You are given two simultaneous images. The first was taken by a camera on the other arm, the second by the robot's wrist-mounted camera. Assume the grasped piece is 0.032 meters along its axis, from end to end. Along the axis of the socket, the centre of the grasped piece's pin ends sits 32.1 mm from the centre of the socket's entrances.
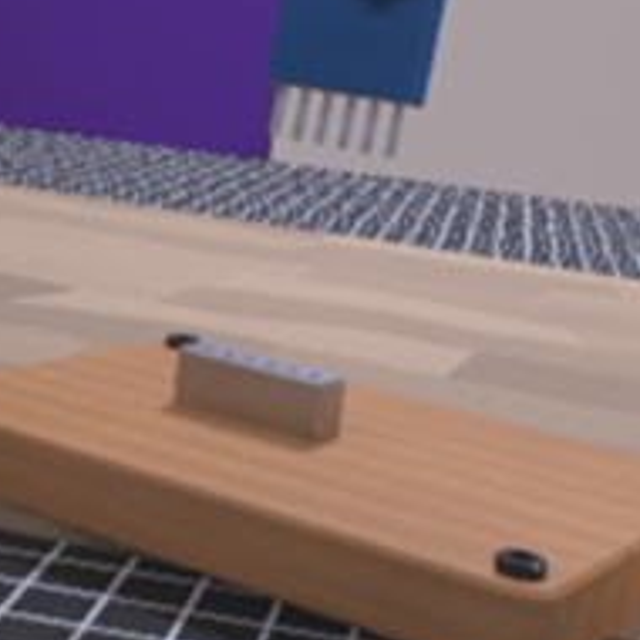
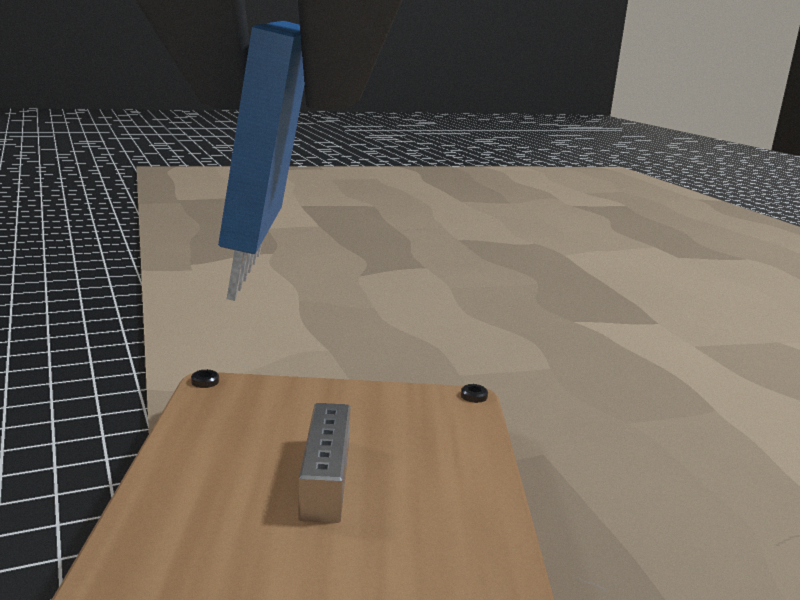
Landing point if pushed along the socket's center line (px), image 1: (301, 394)
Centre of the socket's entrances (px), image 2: (327, 436)
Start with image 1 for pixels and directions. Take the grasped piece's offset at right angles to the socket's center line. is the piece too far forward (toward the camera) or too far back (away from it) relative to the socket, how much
too far forward, 16.3 mm
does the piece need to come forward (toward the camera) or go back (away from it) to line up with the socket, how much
back, 16.3 mm
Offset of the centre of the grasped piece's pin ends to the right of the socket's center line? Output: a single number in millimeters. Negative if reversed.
+5.9
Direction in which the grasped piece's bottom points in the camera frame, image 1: [-0.22, 0.96, -0.16]
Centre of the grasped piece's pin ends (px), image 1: (330, 146)
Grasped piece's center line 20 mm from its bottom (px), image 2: (269, 128)
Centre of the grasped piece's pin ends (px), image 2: (244, 275)
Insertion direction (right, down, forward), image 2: [-0.06, 0.94, 0.35]
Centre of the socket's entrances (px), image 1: (261, 361)
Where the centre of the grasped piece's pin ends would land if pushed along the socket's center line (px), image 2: (246, 479)
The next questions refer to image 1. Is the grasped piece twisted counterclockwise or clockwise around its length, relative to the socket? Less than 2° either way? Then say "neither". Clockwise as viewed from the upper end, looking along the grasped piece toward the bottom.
neither
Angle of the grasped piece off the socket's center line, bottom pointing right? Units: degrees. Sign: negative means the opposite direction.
-6
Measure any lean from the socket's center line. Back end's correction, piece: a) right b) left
b
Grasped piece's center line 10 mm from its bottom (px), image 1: (346, 71)
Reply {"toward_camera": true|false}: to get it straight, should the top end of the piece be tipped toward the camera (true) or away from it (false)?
{"toward_camera": true}
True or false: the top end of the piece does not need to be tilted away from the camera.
True
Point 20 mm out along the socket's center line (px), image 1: (277, 218)
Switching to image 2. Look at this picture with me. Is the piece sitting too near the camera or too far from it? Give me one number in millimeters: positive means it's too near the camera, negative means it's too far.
+12.0 mm
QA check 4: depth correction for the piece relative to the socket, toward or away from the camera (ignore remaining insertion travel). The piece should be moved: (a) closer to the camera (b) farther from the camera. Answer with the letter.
b
